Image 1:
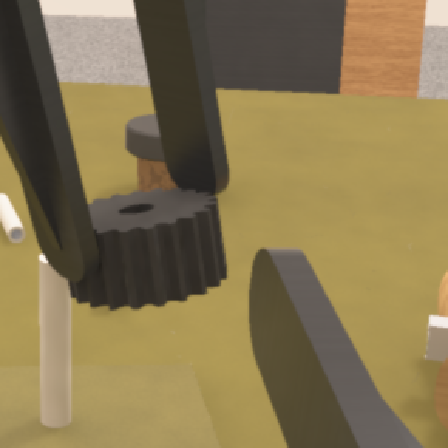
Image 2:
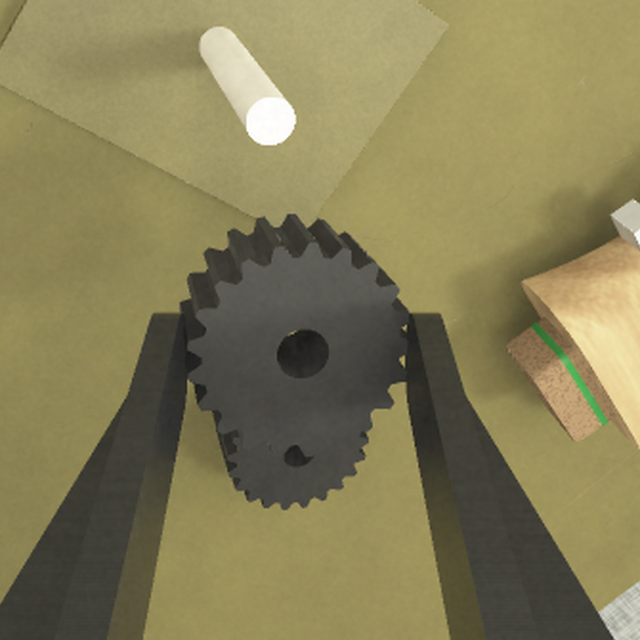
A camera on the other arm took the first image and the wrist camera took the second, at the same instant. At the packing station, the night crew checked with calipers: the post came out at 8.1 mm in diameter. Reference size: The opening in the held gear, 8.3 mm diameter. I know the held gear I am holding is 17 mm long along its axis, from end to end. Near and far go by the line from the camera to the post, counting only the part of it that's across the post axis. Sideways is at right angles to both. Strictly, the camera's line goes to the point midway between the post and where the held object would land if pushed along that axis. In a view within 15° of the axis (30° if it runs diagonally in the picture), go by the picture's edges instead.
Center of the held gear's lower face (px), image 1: [147, 282]
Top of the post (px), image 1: [55, 257]
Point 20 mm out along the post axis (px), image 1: [54, 182]
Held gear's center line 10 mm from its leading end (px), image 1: [141, 240]
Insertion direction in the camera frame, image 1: [0.02, 0.95, 0.30]
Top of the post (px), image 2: [270, 121]
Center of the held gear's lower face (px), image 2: [283, 314]
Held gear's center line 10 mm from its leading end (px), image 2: [294, 336]
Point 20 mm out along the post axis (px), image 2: [302, 167]
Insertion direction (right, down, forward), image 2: [-0.25, -0.44, 0.86]
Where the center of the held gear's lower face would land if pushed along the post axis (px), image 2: [276, 300]
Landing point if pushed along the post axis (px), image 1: [147, 301]

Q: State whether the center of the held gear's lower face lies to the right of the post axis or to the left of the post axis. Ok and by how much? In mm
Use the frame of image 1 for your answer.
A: Right, 22.2 mm

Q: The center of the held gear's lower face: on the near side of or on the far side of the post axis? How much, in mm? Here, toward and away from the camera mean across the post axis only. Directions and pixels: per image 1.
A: Near side, 25.3 mm

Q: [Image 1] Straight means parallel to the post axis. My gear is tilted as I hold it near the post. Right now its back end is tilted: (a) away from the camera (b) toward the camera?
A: a

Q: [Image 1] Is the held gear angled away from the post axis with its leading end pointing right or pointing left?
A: Right

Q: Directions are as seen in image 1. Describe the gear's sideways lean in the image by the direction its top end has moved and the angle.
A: Left, 9.3°
